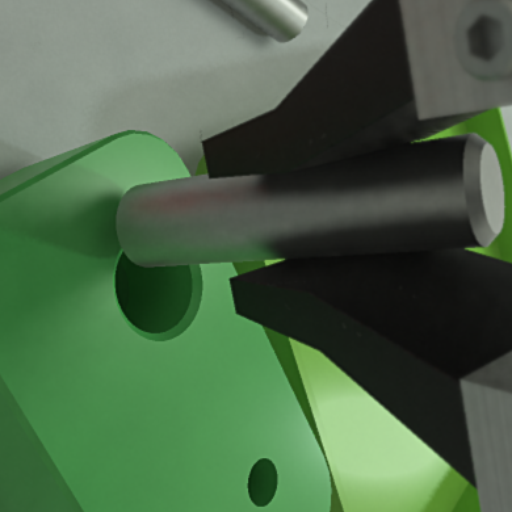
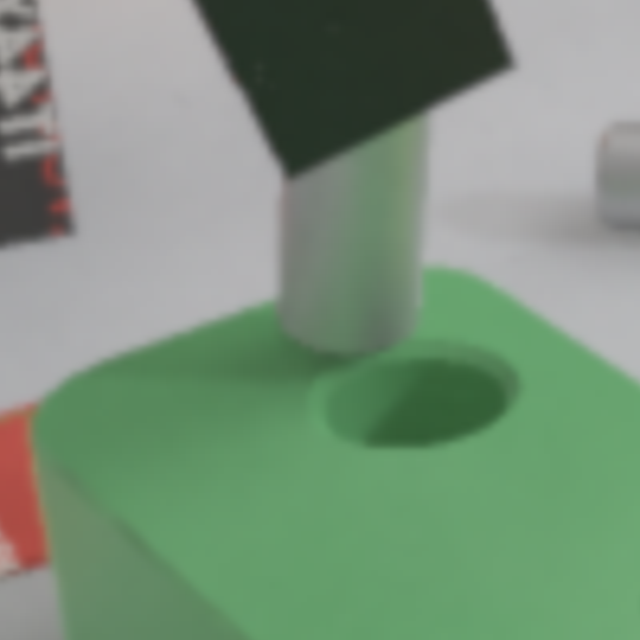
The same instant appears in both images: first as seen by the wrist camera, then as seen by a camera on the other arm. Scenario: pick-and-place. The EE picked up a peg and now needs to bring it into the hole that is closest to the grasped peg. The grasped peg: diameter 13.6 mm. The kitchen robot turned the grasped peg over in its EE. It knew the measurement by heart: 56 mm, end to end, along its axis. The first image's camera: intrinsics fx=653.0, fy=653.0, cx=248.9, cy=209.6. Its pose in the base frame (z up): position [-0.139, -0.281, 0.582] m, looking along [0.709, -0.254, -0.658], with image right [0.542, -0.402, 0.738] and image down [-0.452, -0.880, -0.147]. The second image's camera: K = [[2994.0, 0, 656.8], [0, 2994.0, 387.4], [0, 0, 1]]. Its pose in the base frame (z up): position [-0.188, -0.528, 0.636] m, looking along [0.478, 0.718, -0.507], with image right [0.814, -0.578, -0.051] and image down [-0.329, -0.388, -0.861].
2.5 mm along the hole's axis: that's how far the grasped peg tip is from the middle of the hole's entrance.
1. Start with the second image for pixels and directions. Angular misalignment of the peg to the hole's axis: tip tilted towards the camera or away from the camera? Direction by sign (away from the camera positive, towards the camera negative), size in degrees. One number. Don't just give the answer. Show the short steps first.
If it were straight, the peg would be seen about 61° from end-on
It's seen about 58° from end-on
Its tail end leans 61 - 58 = 3° towards the camera, so its tip points away from the camera
So: 3
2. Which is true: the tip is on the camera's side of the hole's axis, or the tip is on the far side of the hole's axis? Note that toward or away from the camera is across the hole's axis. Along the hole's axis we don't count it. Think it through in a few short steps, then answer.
The second image: tip at [347, 327], hole at [414, 392]
The first image: tip at [139, 226], hole at [160, 282]
Let g be the gap along the axis, d the offset away from the second image's camera, and s the offset to the right in the second image
s ≈ -5.5 mm
In the second image it looks 6.9 mm out along the axis: 0.86 g + 0.5 d + 0.01 s = 6.9
In the first image it looks -9.5 mm across the axis (down is positive): -1.0 d + 0.01 s = -9.5
Solving: g = 2.6 mm, d = 9.4 mm
So: Far side
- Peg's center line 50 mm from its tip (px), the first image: [439, 194]
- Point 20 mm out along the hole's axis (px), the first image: [246, 272]
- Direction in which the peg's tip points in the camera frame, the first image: [-0.83, 0.09, 0.55]
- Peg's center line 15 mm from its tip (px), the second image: [354, 189]
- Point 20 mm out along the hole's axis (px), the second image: [393, 201]
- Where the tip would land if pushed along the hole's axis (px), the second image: [350, 350]
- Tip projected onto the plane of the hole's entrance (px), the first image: [130, 228]
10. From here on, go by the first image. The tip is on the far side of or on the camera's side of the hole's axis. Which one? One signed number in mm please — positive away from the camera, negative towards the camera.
-4.7
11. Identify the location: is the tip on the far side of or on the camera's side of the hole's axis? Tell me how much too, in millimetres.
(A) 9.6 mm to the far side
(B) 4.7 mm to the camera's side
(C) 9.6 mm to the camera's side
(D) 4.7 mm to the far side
B
